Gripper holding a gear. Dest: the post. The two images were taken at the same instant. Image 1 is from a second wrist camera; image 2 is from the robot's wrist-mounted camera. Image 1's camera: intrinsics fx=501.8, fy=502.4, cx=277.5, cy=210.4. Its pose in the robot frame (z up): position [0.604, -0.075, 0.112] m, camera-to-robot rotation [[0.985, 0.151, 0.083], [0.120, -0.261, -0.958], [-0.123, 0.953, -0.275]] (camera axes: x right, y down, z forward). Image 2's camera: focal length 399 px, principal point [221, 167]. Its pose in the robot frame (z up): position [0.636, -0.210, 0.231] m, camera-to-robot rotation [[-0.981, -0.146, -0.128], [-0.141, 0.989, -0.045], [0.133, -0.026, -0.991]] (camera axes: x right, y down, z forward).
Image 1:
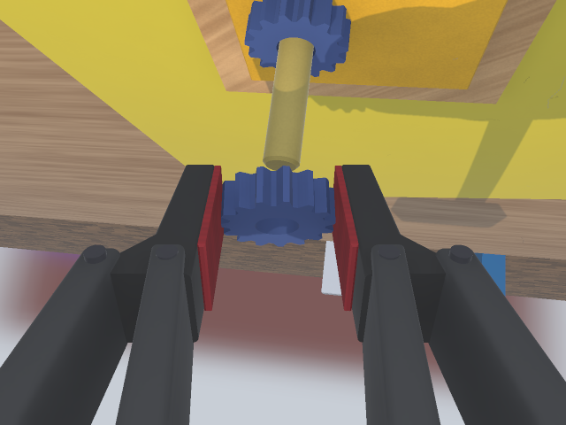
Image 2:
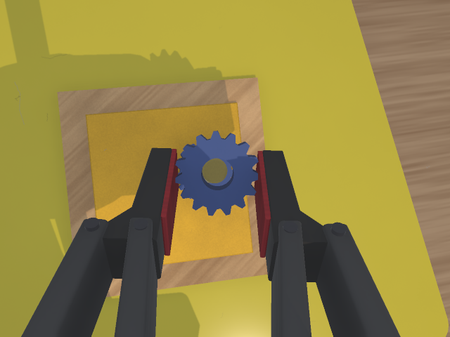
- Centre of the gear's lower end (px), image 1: [277, 193]
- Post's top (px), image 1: [280, 166]
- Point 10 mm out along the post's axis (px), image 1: [276, 197]
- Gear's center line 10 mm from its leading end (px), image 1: [277, 224]
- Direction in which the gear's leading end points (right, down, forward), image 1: [0.00, -0.91, 0.41]
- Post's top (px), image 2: [215, 170]
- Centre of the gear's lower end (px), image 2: [217, 171]
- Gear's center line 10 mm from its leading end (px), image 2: [217, 174]
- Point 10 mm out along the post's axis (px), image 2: [217, 170]
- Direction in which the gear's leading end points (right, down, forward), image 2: [-0.01, -0.11, 0.99]
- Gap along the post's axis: 9 mm
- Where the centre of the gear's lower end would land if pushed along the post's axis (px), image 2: [215, 171]
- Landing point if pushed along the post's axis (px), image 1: [280, 165]
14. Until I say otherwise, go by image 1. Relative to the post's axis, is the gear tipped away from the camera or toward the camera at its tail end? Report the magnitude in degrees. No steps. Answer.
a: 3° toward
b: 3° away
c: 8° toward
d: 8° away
c
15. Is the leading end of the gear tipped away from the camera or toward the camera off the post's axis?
Away
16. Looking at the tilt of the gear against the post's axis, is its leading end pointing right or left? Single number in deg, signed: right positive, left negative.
-7
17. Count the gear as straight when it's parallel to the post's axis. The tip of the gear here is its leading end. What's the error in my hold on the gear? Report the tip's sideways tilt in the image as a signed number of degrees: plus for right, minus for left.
-7°
